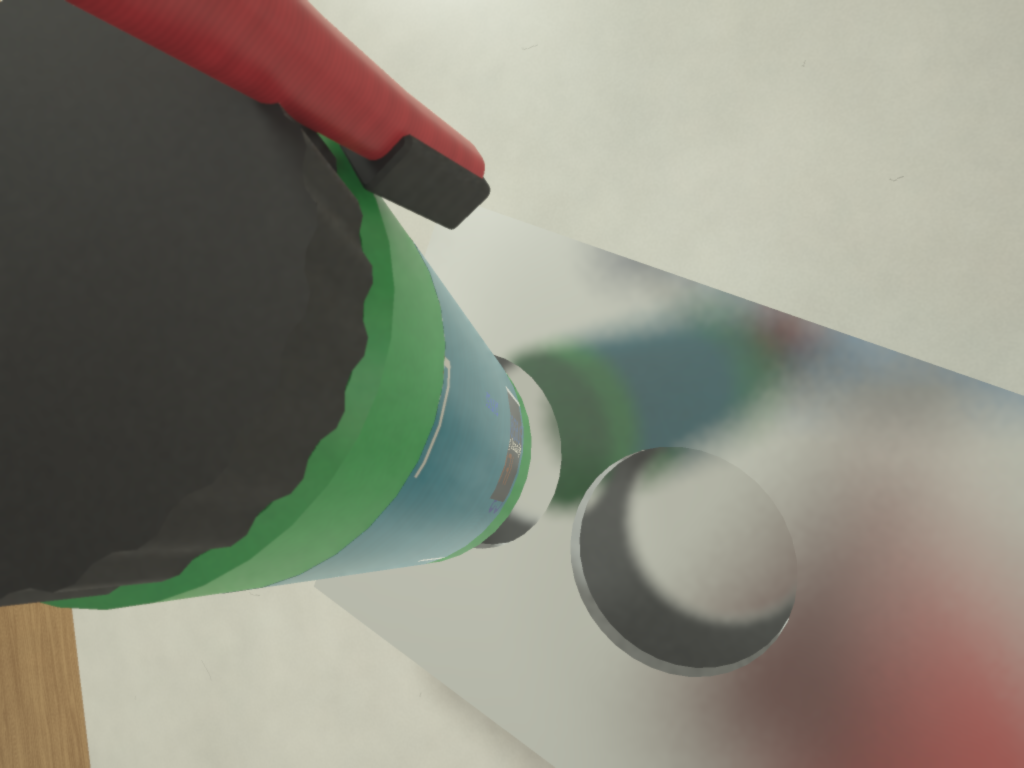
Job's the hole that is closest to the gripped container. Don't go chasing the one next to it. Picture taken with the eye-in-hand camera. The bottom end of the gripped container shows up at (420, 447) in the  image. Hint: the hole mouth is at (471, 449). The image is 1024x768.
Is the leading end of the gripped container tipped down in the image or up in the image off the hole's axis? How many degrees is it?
down, 9°
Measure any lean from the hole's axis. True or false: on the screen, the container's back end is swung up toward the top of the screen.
True
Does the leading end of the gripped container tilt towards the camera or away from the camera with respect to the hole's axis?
away
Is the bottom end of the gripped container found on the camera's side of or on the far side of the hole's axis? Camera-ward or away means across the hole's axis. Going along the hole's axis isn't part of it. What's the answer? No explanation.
camera's side
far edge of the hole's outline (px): (394, 460)
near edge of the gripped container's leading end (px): (523, 439)
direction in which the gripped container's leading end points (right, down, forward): [0.15, 0.21, 0.97]
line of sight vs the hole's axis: 32°
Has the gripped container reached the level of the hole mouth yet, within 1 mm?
no
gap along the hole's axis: 33 mm
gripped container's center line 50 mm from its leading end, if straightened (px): (256, 468)
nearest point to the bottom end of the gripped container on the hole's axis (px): (401, 460)
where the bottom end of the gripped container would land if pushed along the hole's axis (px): (489, 438)
